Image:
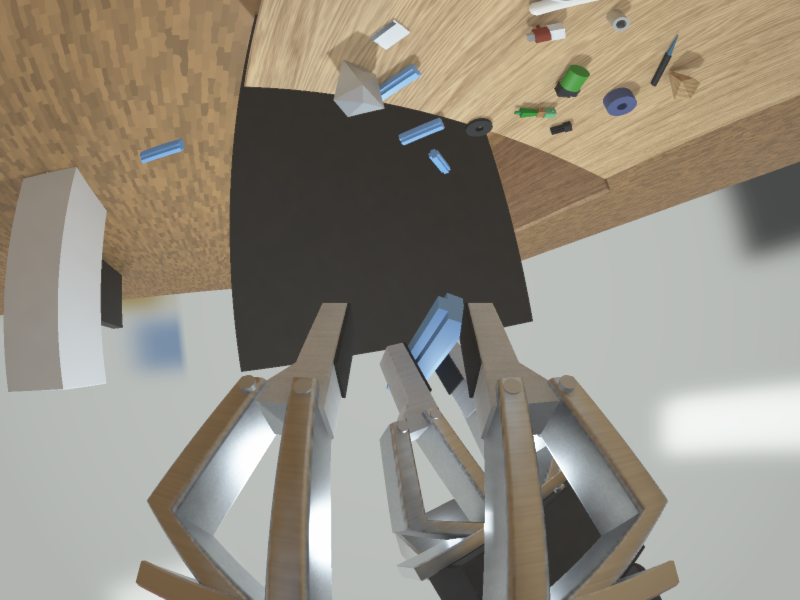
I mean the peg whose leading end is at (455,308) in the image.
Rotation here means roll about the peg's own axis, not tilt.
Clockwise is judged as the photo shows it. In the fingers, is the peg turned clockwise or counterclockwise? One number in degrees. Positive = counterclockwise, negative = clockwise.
-32

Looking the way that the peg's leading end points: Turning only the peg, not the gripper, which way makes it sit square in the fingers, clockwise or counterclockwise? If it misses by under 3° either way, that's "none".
Clockwise

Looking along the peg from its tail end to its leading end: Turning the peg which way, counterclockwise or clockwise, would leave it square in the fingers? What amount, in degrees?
32° clockwise

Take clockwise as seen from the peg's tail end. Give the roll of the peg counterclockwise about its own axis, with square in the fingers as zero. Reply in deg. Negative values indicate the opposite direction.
+32
